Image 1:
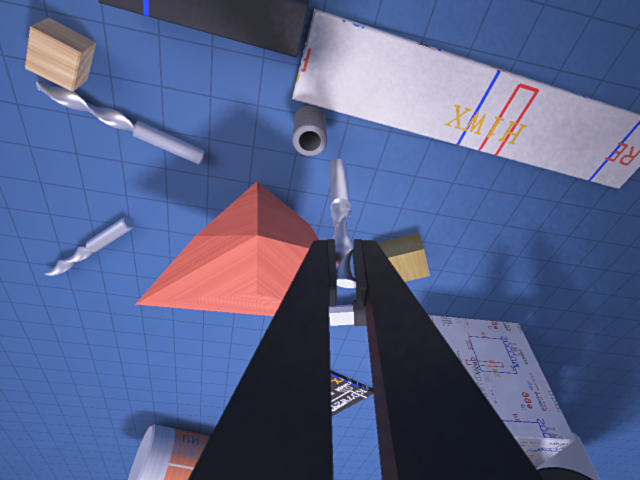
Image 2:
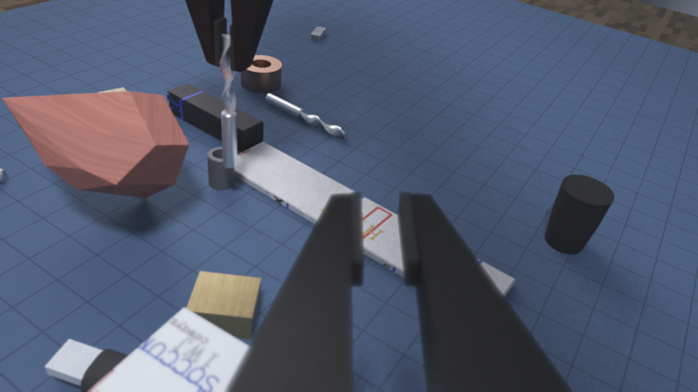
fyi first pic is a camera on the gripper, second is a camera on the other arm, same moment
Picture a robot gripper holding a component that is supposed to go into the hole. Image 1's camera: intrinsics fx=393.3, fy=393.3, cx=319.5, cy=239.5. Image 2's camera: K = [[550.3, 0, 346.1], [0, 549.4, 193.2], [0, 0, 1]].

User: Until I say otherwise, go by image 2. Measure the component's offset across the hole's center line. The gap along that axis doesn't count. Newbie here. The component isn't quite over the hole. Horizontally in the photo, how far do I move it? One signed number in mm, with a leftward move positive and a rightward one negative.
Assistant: +4.4 mm
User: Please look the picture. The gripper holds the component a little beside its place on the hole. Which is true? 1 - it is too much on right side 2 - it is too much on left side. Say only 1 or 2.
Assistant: 1
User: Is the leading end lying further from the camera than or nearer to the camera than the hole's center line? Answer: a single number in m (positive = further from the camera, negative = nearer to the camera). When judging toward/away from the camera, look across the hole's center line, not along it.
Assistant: -0.0142
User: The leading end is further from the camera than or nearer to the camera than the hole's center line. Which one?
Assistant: Nearer
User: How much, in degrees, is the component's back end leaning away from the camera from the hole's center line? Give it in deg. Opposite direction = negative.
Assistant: 2
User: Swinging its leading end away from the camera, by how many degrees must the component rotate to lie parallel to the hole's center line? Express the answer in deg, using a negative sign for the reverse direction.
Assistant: 2
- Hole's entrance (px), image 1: (309, 141)
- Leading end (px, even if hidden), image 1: (337, 165)
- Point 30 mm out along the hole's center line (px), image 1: (309, 182)
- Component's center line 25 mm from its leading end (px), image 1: (340, 200)
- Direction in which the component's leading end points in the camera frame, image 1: [0.00, -0.64, 0.77]
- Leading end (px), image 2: (230, 165)
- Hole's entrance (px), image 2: (220, 153)
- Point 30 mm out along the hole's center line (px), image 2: (219, 102)
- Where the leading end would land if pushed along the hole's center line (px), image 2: (230, 169)
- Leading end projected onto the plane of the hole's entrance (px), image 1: (337, 162)
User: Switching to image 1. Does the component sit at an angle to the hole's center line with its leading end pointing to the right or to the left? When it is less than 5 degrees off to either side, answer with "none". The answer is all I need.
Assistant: none
